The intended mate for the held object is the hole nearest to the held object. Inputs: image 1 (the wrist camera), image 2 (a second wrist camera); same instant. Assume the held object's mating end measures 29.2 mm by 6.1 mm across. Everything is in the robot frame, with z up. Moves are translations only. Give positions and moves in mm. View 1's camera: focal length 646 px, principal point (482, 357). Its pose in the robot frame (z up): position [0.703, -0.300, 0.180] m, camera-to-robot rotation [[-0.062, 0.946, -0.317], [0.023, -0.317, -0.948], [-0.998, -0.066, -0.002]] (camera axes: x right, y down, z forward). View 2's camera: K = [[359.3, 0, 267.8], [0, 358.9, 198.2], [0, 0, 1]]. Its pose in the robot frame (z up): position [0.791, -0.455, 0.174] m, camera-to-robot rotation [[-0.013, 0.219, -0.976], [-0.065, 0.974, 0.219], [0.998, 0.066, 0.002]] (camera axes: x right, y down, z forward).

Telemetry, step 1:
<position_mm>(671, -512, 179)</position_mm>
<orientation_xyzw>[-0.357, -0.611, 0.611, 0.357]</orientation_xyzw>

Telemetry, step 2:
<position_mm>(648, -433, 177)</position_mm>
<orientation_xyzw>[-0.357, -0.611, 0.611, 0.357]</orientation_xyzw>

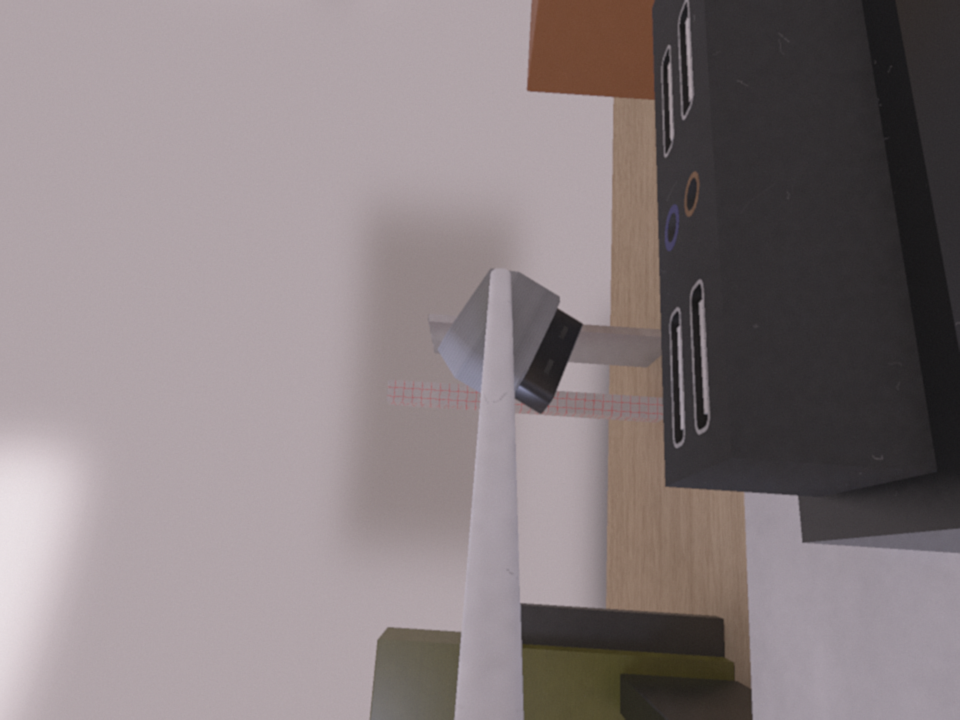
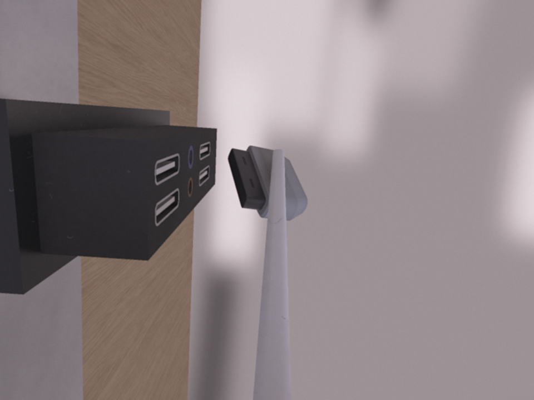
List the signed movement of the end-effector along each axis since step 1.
(-23, 79, -2)
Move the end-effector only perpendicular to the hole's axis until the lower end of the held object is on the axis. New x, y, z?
(648, -434, 177)
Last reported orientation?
[-0.357, -0.611, 0.611, 0.357]
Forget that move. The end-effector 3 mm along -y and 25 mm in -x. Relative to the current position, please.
(-25, -3, 0)
